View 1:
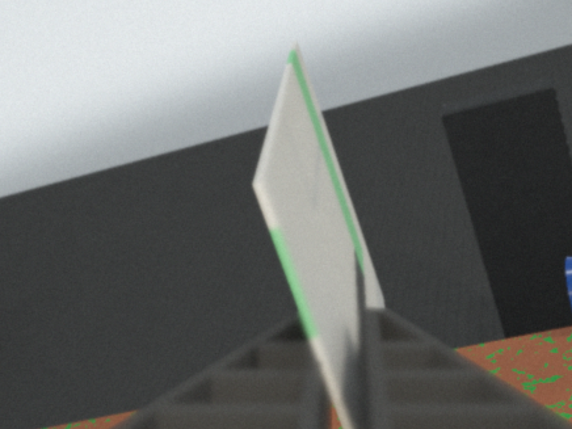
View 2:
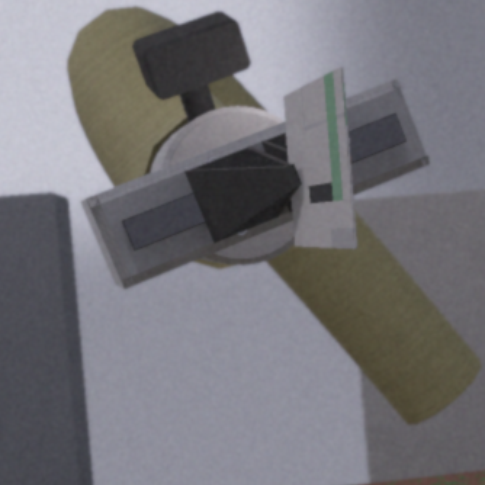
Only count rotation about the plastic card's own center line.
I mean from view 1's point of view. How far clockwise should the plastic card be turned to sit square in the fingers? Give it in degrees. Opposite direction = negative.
+18
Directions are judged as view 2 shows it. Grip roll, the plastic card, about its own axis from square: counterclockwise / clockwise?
clockwise
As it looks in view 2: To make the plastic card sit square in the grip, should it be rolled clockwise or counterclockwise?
counterclockwise
